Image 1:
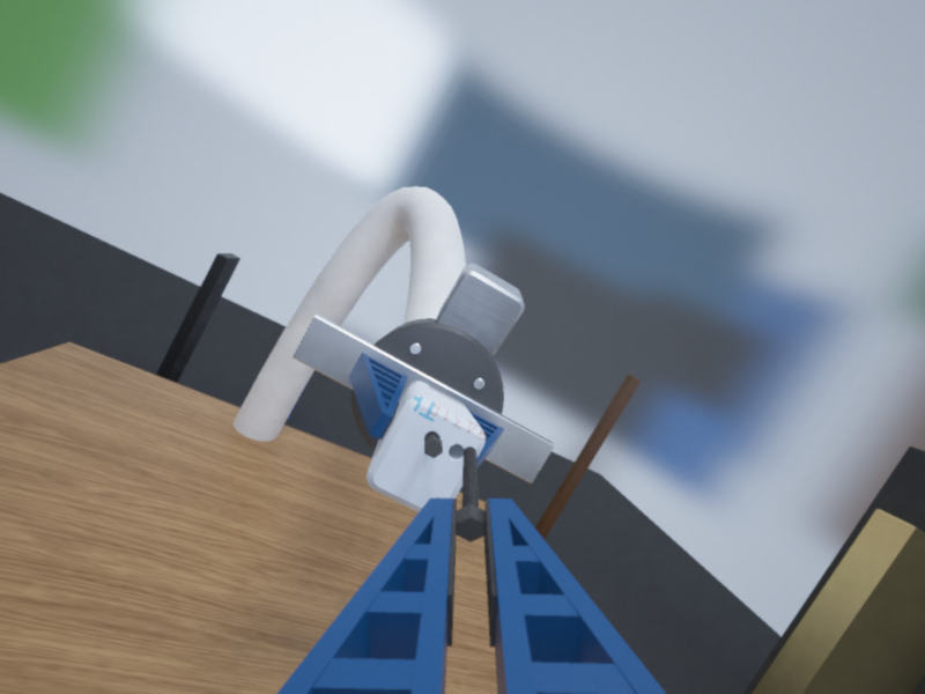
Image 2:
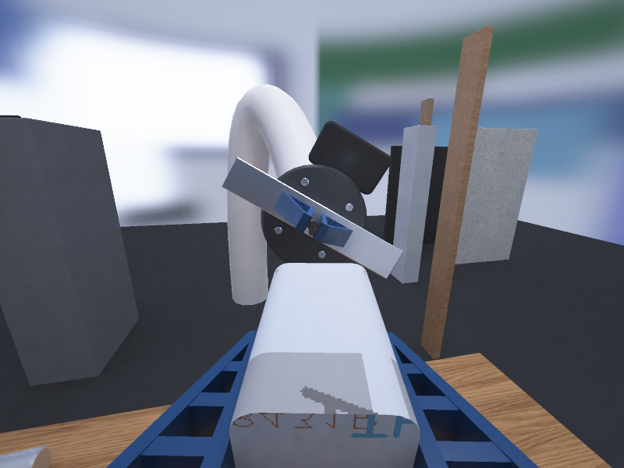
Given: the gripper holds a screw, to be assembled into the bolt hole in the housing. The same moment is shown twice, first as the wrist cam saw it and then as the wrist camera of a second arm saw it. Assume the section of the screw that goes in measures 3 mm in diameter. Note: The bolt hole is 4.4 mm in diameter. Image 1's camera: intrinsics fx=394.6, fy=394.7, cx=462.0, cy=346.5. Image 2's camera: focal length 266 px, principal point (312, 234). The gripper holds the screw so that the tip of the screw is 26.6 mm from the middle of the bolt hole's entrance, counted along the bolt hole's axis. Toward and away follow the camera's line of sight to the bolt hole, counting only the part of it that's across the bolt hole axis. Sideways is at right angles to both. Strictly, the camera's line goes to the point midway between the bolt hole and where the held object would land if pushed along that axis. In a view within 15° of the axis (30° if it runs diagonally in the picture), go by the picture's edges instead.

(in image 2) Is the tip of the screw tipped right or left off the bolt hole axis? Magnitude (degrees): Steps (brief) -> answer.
Tip at (312, 231)
20 mm back along its center line: (313, 226)
If it were straight, that would be at (313, 215)
The difference has a component of 0.9 px right
At about 2.23 px/mm, that's 0.9 / 2.23 = 0.4 mm
Its rear end leans asin(0.4 / 20) = 1° that way, so its tip points left
=> Left, 1°

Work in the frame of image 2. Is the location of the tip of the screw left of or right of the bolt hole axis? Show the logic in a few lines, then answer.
Tip at (312, 231), bolt hole at (298, 287)
Gap along the axis ≈ 26.6 mm
Pushed straight in, it lands at (310, 266)
Its miss has a component of 10.7 px right
Scale that way ≈ 3.47 px/mm
Offset = 10.7 / 3.47 = 3.1 mm
=> Right

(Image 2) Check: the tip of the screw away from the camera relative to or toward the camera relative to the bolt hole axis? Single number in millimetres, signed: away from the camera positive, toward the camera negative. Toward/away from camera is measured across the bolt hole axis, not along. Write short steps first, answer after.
Image 2: tip at (312, 231), bolt hole at (298, 287)
Image 1: tip at (469, 452), bolt hole at (456, 452)
Let g be the gap along the axis, d the offset away from image 2's camera, and s the offset to the right in image 2
s ≈ 3.1 mm
In image 2 it looks 20.8 mm out along the axis: 0.56 g - 0.83 d + 0.03 s = 20.8
In image 1 it looks 1.0 mm out along the axis: 0.3 g + 0.68 d - 0.66 s = 1.0
Solving: g = 26.4 mm, d = -7.2 mm
=> -7.2

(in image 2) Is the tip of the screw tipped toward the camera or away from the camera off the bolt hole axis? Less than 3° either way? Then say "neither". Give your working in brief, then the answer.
Tip at (312, 231)
20 mm back along its center line: (313, 226)
If it were straight, that would be at (313, 215)
The difference has a component of 11.2 px away from the camera
At about 2.11 px/mm, that's 11.2 / 2.11 = 5.3 mm
Its rear end leans asin(5.3 / 20) = 15° that way, so its tip points toward the camera
=> Toward
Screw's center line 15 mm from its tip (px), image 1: (470, 494)
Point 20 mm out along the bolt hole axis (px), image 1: (465, 476)
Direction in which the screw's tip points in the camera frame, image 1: [0.01, -0.26, 0.97]
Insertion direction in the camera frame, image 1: [-0.12, -0.02, 0.99]
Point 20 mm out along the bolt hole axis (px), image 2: (302, 255)
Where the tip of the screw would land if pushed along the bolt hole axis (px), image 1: (456, 425)

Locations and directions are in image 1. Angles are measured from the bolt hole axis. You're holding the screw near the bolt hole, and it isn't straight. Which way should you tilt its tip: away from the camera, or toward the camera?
away
